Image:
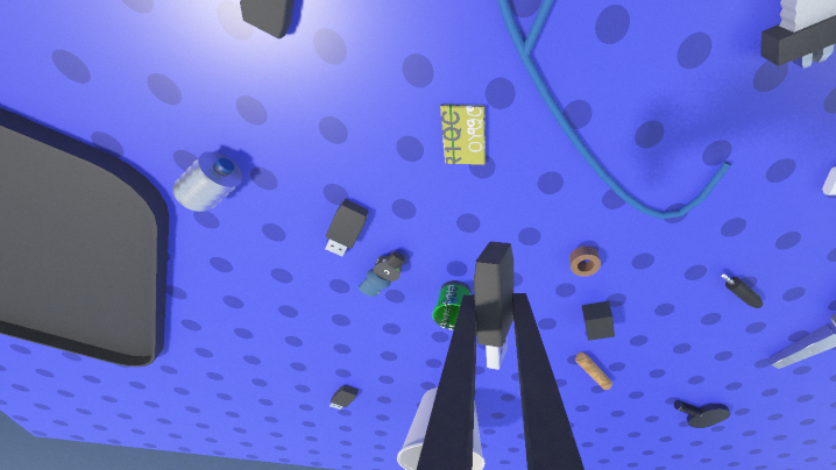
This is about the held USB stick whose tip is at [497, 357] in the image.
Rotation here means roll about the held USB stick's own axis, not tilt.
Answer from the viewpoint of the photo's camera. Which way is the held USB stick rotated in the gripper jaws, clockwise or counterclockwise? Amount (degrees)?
Clockwise, 17°
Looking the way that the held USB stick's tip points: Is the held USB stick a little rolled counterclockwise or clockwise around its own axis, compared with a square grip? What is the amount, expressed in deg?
Clockwise, 17°
